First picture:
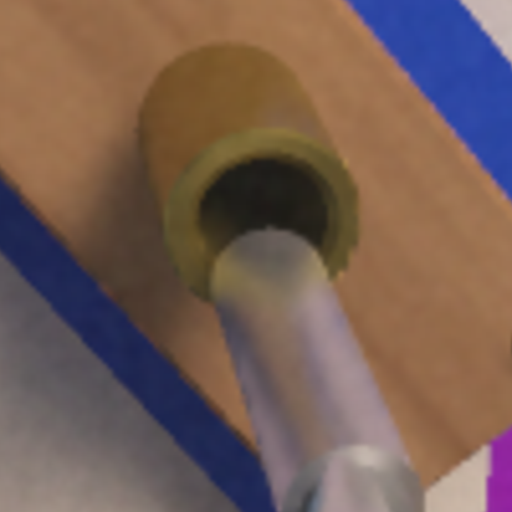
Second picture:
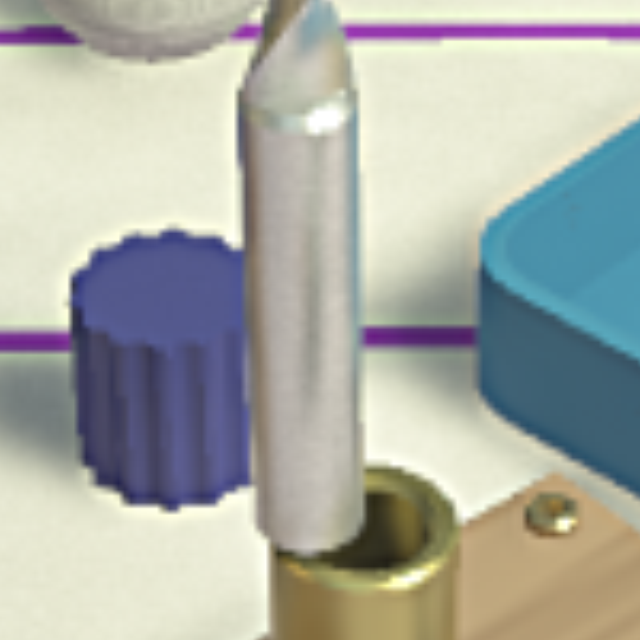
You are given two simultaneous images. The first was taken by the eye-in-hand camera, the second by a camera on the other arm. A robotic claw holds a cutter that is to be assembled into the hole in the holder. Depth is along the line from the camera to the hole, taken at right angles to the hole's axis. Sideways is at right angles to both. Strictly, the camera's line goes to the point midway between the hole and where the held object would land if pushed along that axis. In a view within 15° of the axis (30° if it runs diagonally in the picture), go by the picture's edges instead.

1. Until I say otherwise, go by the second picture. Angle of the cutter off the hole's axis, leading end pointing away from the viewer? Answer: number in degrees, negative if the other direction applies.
0

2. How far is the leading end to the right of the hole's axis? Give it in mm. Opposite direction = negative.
-4.2

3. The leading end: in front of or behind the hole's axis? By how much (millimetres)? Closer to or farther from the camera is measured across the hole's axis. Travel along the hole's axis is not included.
In front, 0.3 mm

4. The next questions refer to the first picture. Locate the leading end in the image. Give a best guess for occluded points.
[266, 279]

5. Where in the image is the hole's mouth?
[263, 225]

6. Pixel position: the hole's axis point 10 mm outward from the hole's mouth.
[281, 271]

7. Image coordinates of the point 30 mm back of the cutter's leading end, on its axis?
[328, 444]

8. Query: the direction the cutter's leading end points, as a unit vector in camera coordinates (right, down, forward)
[0.00, -0.40, 0.92]

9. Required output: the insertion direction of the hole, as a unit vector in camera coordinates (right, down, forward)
[0.00, -0.40, 0.92]

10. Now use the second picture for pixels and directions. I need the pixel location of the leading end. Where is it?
[308, 523]

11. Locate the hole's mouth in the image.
[363, 522]

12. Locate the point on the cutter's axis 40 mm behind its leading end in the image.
[297, 92]

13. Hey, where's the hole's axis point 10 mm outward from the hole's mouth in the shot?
[362, 421]

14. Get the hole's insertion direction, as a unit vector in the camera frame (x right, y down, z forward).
[-0.01, 0.72, 0.70]

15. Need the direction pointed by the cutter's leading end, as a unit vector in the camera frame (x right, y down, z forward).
[-0.01, 0.71, 0.70]

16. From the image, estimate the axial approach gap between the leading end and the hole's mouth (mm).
0.2 mm

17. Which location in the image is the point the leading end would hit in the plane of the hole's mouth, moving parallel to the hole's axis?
[308, 525]

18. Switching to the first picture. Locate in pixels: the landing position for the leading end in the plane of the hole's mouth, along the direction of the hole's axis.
[265, 278]

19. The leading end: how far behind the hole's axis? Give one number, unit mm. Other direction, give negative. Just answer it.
4.0

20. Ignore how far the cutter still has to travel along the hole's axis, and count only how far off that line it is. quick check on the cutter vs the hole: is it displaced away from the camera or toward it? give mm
away from the camera, 4.0 mm

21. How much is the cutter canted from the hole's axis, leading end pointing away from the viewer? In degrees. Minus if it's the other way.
0
